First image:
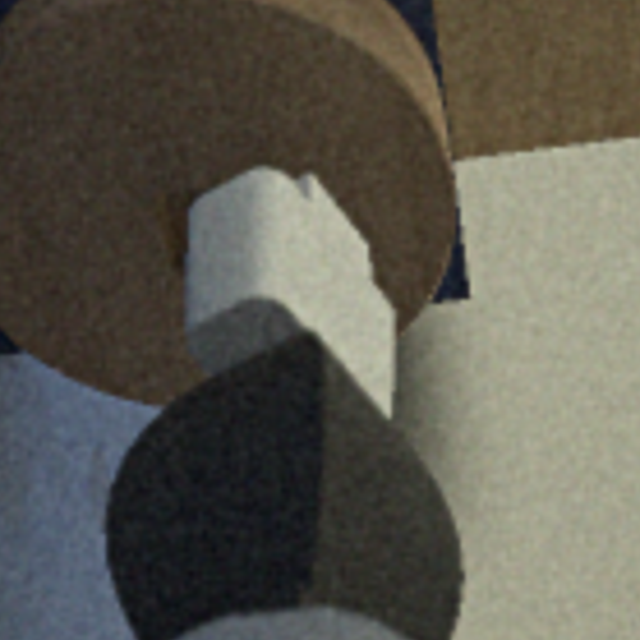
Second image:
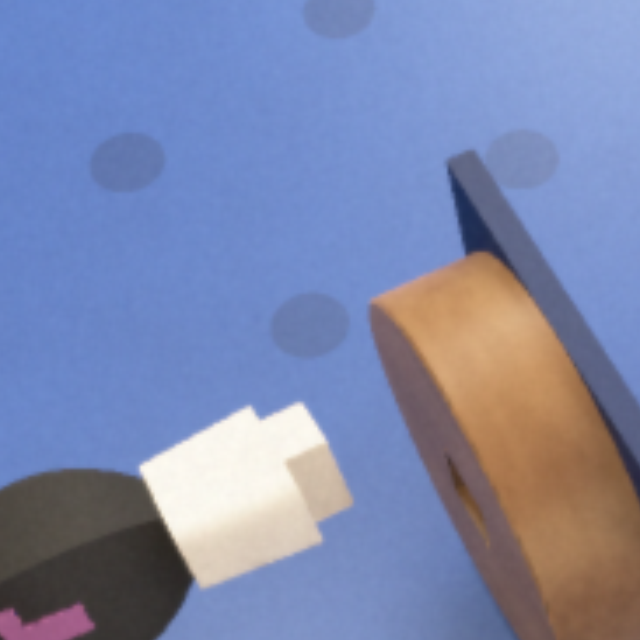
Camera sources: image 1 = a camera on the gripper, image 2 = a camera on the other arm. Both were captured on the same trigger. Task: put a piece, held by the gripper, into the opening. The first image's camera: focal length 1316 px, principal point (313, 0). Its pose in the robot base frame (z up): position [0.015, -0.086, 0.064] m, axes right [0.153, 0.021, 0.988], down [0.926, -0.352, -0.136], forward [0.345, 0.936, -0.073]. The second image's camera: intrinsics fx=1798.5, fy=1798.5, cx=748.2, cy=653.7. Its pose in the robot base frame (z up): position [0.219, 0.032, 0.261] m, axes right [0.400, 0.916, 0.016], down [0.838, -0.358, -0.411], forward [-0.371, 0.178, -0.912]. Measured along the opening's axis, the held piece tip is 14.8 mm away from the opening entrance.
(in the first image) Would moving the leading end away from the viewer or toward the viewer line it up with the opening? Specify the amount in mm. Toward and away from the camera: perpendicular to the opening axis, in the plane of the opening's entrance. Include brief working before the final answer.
The first image: leading end at (294, 230), opening at (211, 229)
The second image: leading end at (328, 453), opening at (468, 500)
Let g be the gap along the axis, d the offset away from the first image's camera, and s the offset to the right in the first image
s ≈ 9.1 mm
In the first image it looks -0.8 mm out along the axis: 0.61 g + 0.79 d - 0.04 s = -0.8
In the second image it looks 14.0 mm out along the axis: 0.99 g - 0.03 d - 0.12 s = 14.0
Solving: g = 14.9 mm, d = -12.0 mm
Final answer: 12.0 mm away
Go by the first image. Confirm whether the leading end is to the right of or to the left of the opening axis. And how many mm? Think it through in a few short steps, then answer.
Leading end at (294, 230), opening at (211, 229)
Gap along the axis ≈ 14.8 mm
Pushed straight in, it lands at (296, 150)
Its miss has a component of 79.3 px to the right
Scale that way ≈ 8.7 px/mm
Offset = 79.3 / 8.7 = 9.1 mm
Final answer: 9.1 mm right
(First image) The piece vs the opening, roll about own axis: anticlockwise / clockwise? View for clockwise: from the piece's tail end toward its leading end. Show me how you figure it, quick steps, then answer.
Across its leading end, its midline runs from (252, 252) to (337, 208)
Matched to the opening, that would run from (244, 237) to (345, 224)
So it's rolled about 24° anticlockwise
Final answer: Anticlockwise
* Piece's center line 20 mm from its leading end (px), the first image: (291, 367)
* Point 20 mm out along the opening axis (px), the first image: (197, 348)
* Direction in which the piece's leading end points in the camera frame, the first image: [0.00, -0.46, 0.89]
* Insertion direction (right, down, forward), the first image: [0.00, -0.46, 0.89]
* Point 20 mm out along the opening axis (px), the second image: (338, 563)
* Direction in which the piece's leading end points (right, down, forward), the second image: [0.86, -0.45, 0.22]
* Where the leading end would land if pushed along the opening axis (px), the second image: (426, 407)
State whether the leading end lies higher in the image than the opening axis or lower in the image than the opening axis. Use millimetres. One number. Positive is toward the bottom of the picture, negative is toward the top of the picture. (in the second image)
-14.0
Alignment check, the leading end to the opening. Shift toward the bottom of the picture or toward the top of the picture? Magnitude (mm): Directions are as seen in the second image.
14.0 mm down
